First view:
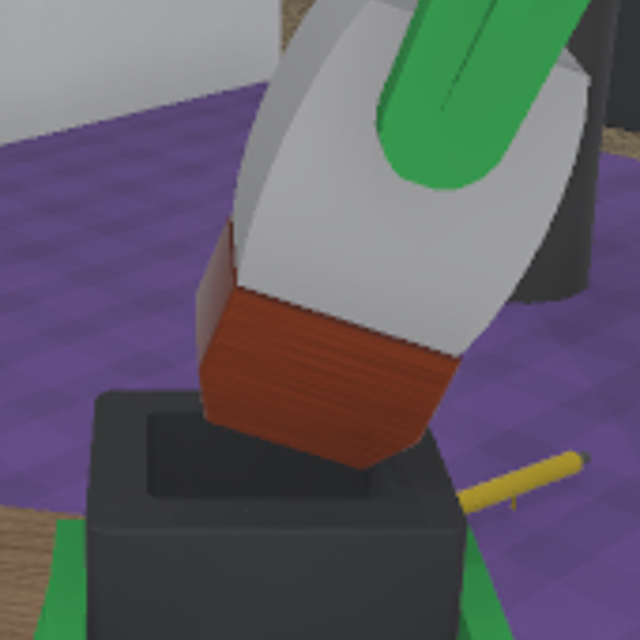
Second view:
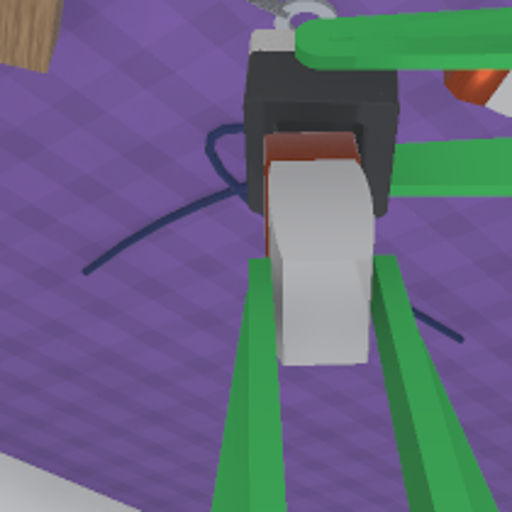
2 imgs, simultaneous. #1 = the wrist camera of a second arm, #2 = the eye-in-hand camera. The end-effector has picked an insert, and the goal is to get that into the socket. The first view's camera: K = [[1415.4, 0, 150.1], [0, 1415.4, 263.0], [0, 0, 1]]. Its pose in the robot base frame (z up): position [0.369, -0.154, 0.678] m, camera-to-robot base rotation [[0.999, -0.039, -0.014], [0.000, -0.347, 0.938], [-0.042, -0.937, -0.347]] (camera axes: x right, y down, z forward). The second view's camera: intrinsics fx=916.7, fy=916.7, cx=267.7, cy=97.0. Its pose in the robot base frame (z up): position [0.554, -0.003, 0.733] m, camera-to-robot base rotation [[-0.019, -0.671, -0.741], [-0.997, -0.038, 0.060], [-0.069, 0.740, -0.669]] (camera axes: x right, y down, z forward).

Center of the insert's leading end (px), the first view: (282, 411)
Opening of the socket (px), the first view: (266, 452)
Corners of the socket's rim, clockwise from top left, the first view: (146, 411), (372, 411), (400, 498), (146, 498)
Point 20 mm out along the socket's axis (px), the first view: (270, 298)
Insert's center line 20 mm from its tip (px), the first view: (346, 272)
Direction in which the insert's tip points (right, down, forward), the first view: [-0.33, 0.84, 0.42]
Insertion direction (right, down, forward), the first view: [0.00, 0.94, 0.35]
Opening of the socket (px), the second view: (318, 163)
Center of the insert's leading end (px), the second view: (306, 170)
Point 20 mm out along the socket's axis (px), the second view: (316, 230)
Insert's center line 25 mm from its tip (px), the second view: (314, 230)
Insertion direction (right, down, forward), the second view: [0.06, -0.71, 0.70]
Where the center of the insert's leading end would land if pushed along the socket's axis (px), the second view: (307, 156)
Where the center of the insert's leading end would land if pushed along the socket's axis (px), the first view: (281, 441)
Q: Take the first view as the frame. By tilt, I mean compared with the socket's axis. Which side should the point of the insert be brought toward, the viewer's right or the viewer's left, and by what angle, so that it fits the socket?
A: The viewer's right, 20°
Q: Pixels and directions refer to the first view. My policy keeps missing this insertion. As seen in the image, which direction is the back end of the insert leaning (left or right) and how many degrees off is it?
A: Right, 20 degrees
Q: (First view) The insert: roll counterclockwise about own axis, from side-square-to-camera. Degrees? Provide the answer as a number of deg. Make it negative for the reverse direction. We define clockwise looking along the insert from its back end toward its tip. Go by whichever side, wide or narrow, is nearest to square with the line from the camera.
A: 17
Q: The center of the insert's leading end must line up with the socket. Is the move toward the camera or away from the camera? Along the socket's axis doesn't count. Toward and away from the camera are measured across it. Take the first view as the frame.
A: Toward
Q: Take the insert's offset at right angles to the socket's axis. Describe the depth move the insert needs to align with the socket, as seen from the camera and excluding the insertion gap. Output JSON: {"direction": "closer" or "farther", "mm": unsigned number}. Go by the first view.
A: {"direction": "closer", "mm": 3.0}
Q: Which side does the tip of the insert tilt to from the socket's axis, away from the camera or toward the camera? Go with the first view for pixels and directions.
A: Away
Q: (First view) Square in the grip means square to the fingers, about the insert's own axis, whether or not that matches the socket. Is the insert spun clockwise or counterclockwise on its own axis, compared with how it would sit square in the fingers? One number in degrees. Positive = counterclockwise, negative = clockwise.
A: 0
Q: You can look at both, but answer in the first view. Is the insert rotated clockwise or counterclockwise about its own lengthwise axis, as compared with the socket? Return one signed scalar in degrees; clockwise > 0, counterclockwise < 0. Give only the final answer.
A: 0
